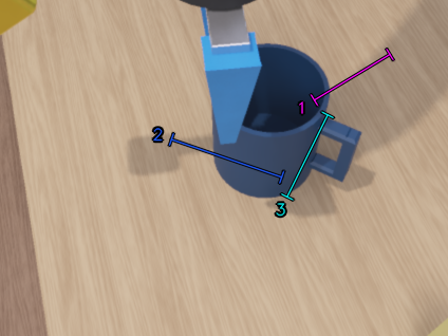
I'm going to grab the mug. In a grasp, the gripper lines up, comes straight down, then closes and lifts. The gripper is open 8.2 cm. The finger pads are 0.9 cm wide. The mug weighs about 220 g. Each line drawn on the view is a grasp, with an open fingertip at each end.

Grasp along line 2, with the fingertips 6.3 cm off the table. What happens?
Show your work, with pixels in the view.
Open fingertips: (171, 139) and (281, 177)
Way in: clear.
Between the pads: nothing. They close 0.6 cm to the side of it.
Answer: The fingers miss it, and close on air.
